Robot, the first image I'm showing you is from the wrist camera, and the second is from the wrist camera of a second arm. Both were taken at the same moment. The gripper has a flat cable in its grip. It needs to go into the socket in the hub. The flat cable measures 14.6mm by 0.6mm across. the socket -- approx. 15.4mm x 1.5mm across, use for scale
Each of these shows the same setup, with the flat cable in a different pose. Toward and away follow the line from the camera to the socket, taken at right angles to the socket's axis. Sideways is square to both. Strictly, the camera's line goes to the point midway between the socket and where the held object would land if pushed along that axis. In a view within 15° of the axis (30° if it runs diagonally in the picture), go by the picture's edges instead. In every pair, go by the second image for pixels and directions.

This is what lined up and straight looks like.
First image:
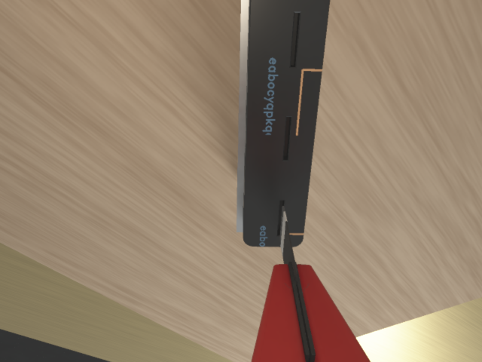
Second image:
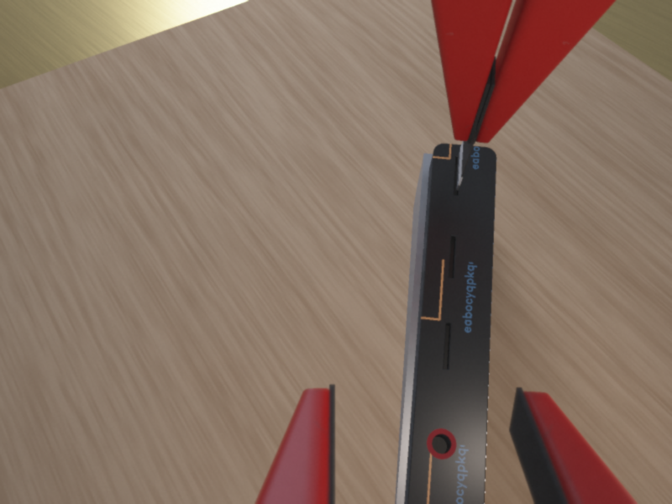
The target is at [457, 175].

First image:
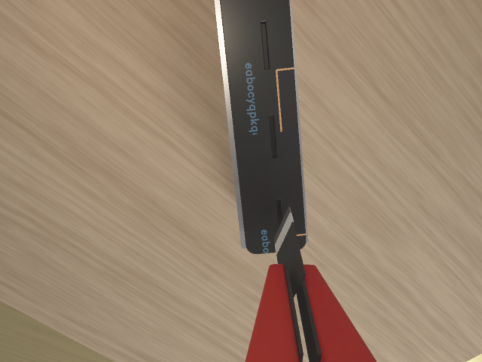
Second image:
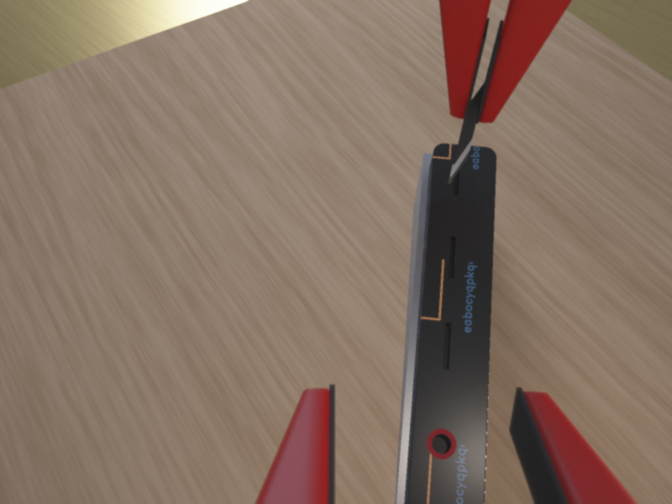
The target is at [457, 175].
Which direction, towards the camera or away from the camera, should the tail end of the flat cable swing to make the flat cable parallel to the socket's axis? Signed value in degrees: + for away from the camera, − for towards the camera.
-14
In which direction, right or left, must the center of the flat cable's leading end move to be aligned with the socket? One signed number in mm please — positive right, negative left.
0
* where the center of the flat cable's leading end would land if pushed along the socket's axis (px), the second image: [456, 175]
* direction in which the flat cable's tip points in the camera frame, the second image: [-0.01, 0.56, 0.83]

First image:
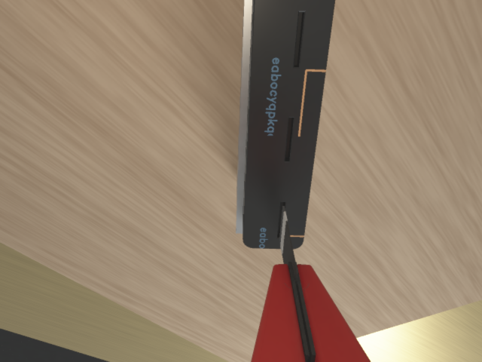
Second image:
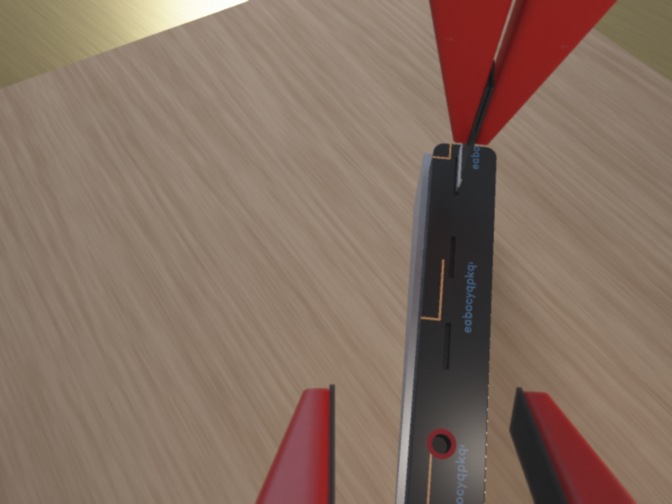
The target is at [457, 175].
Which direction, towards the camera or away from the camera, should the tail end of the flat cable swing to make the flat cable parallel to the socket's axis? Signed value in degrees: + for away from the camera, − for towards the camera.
0
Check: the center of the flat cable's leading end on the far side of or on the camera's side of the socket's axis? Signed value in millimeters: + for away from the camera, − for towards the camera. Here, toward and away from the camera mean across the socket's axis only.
0
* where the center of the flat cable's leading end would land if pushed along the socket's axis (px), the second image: [457, 175]
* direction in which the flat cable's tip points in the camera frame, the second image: [0.02, 0.35, 0.94]

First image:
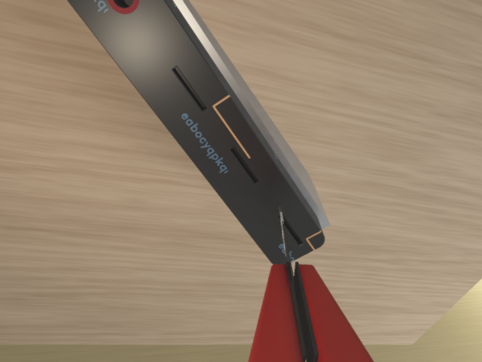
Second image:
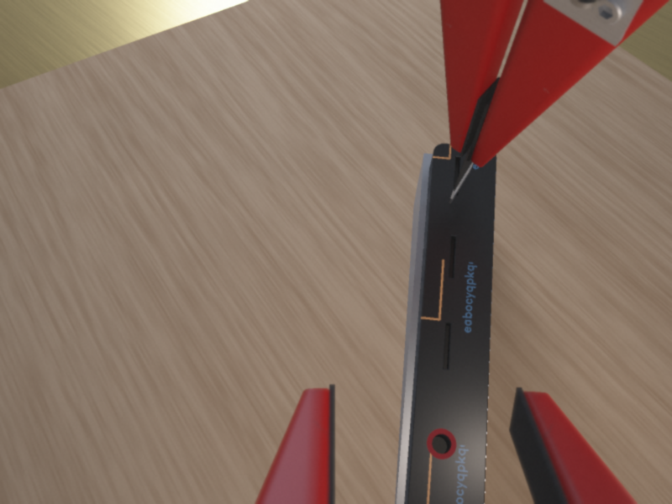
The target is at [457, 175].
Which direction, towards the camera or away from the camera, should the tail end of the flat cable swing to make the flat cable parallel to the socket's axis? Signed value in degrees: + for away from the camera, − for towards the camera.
0
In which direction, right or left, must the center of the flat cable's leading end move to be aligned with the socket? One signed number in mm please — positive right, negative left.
-2
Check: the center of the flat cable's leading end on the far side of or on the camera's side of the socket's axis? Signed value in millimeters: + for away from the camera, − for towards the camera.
-5
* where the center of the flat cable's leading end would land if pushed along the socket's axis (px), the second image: [459, 188]
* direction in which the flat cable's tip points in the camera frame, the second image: [0.02, 0.35, 0.94]

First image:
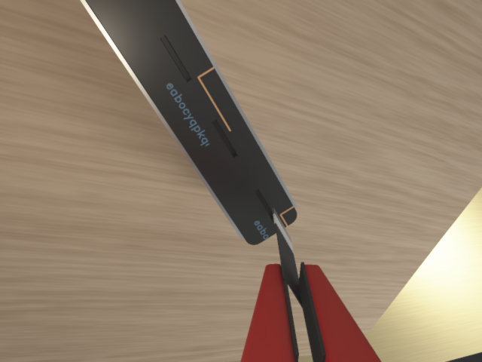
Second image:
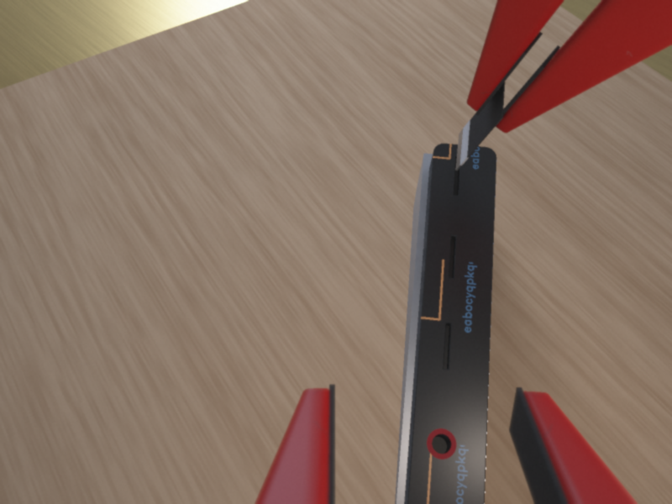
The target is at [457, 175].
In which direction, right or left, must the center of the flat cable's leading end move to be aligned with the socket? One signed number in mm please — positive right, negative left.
+2
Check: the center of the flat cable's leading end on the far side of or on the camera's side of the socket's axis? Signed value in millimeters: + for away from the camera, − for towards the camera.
+4
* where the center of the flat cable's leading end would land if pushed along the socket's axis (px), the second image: [454, 165]
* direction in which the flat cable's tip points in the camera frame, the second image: [-0.20, 0.32, 0.93]

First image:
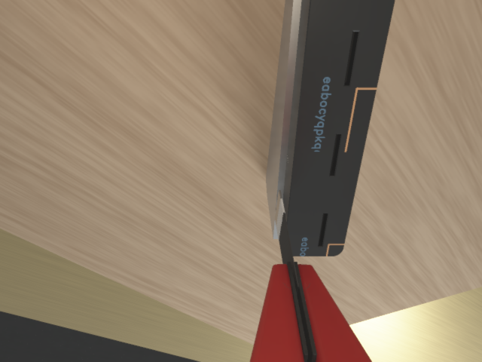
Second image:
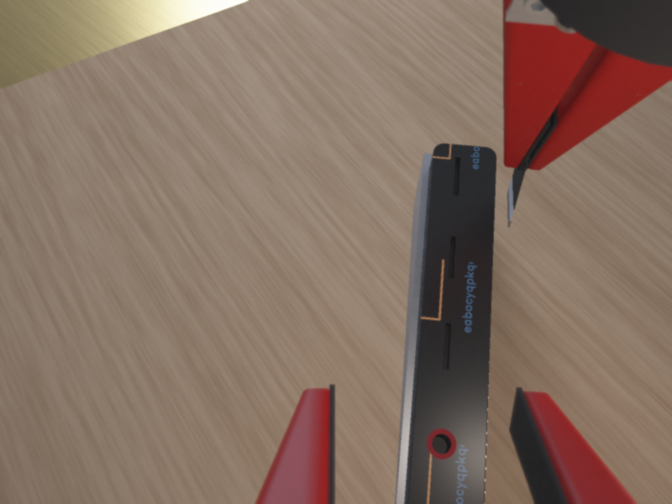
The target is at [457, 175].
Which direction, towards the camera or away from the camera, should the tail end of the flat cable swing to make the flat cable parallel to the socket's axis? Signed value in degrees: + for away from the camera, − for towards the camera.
-12
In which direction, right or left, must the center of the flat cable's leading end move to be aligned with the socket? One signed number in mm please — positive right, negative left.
-21
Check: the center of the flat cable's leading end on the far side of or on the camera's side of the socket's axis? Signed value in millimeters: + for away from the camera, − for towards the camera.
-6
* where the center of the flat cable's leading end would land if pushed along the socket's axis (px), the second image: [507, 212]
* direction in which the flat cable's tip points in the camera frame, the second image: [0.05, 0.56, 0.83]
